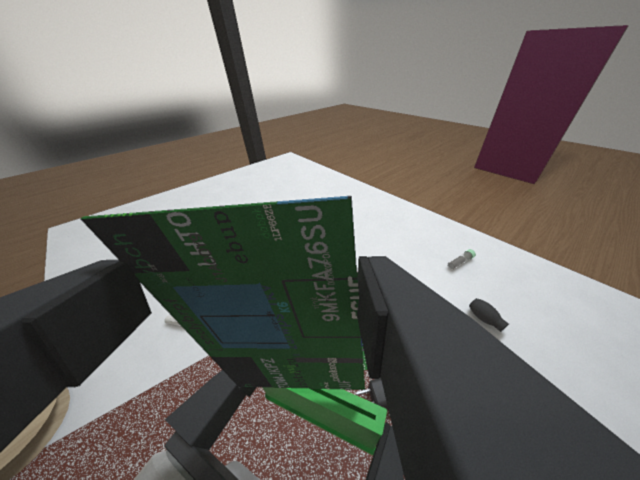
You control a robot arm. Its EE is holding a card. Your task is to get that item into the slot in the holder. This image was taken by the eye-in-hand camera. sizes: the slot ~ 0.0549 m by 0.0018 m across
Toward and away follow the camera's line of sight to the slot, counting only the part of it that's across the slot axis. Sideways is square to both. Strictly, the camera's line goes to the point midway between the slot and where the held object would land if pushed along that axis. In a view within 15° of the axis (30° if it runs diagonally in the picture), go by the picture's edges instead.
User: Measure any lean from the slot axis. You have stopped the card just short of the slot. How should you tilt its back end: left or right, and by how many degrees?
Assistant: Right, 3°
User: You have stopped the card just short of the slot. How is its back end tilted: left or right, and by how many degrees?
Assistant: Left, 3°
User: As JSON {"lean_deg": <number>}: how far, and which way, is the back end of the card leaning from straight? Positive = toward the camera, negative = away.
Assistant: {"lean_deg": -4}
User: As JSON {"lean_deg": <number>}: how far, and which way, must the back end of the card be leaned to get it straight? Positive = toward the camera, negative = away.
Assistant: {"lean_deg": 4}
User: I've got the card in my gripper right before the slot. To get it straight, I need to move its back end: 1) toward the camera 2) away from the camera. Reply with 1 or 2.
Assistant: 1
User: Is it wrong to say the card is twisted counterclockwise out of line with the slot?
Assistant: No
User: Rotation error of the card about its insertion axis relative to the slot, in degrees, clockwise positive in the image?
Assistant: -19
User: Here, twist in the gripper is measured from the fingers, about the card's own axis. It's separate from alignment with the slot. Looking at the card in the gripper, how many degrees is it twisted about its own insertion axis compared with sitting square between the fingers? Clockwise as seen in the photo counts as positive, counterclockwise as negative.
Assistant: 5°
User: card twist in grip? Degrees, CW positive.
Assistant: +5°
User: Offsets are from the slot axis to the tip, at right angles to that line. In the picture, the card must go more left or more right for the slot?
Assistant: More right
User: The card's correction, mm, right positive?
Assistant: 5 mm
